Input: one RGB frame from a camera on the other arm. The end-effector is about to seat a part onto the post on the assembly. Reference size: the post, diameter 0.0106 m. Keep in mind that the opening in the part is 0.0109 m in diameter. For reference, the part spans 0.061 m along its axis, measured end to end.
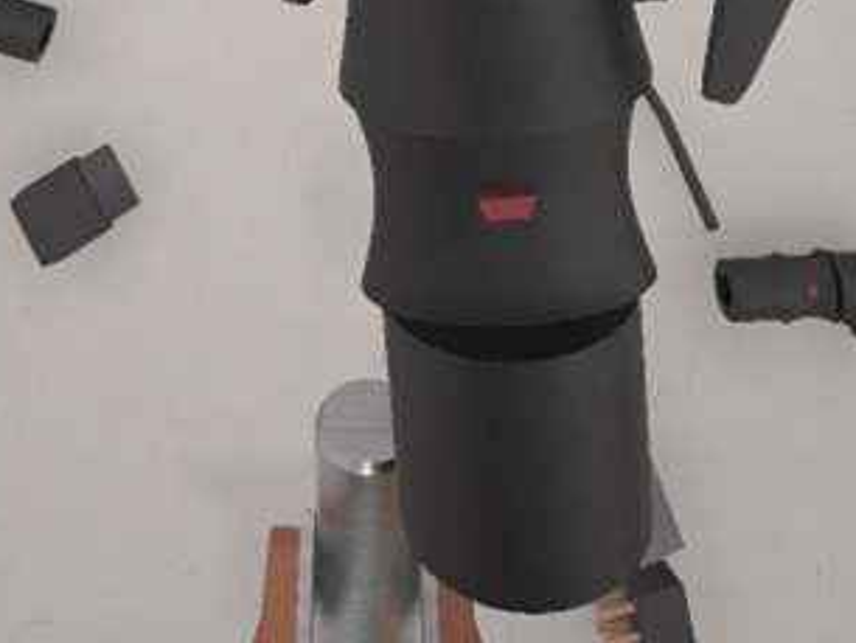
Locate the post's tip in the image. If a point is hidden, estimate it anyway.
(369, 418)
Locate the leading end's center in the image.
(523, 500)
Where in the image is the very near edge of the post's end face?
(364, 462)
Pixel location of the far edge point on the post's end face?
(374, 379)
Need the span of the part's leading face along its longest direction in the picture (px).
255
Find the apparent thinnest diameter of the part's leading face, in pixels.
206
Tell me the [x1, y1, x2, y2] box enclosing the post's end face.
[322, 378, 417, 462]
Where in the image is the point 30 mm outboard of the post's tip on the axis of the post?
(373, 148)
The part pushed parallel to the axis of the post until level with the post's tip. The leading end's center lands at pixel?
(519, 563)
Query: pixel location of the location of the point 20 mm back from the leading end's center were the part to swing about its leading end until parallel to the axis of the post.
(538, 296)
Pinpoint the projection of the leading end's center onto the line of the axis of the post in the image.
(370, 361)
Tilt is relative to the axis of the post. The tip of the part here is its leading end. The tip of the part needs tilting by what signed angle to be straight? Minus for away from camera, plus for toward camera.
-9°
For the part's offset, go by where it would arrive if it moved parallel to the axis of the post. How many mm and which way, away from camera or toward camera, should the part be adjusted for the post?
12.3 mm away from the camera.
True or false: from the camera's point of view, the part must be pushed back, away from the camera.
True
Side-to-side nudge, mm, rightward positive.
-13.8 mm
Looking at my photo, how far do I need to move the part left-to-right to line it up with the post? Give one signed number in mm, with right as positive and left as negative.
-13.8 mm
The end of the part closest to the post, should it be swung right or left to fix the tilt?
It should be swung left.
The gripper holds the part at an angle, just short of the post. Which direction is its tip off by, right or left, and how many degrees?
Right, 6 degrees
